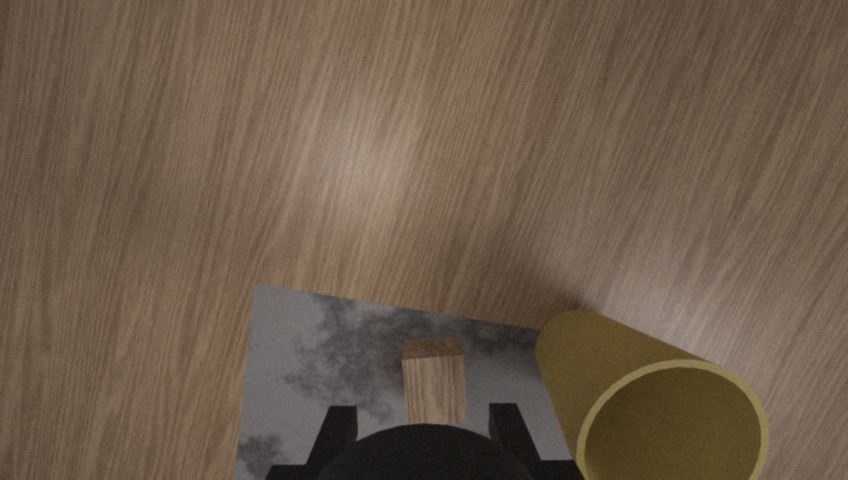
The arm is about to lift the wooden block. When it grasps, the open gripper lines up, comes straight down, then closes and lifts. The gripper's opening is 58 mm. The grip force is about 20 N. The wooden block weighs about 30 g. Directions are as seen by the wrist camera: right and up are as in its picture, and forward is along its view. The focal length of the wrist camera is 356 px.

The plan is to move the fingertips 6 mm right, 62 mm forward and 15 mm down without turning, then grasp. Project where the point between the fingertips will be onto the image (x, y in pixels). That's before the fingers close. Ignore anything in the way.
(432, 390)

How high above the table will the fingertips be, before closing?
31 mm

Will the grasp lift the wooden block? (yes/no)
no
